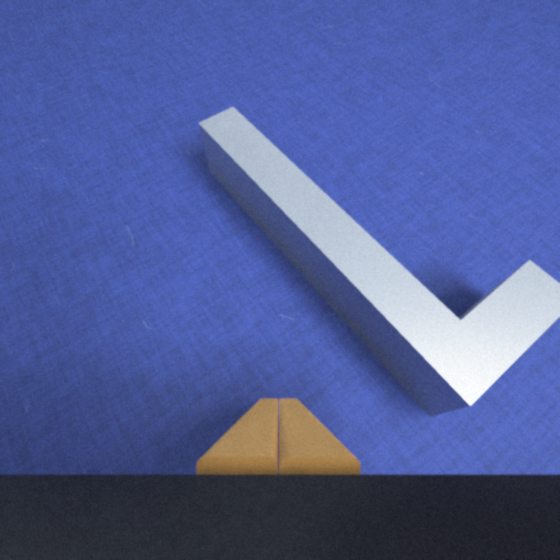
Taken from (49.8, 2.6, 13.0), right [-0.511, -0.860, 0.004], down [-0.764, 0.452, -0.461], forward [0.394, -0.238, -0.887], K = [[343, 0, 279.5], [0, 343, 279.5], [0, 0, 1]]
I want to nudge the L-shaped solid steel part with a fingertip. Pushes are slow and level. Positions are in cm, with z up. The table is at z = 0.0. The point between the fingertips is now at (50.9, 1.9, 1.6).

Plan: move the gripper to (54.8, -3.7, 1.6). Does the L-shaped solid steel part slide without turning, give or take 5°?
Yes

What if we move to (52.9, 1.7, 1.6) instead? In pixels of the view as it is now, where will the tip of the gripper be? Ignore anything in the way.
(252, 355)

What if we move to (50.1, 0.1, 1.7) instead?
(340, 402)
